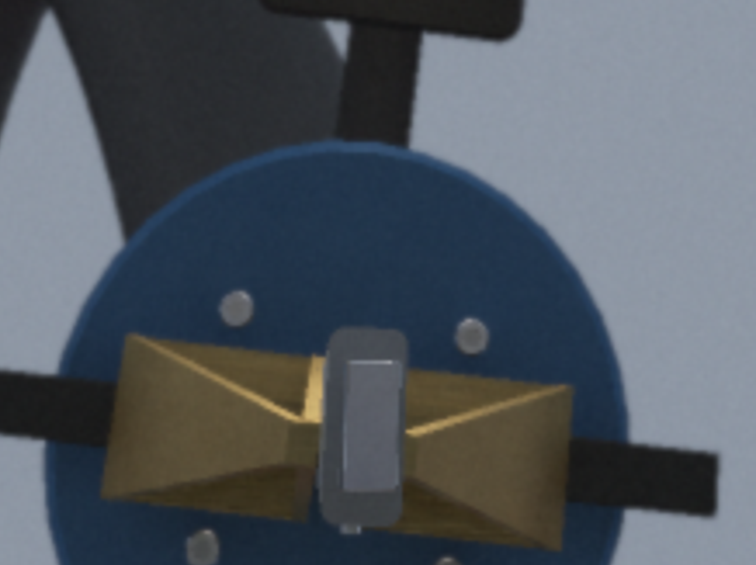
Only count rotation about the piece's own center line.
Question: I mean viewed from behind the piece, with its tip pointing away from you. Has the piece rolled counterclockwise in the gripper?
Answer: no
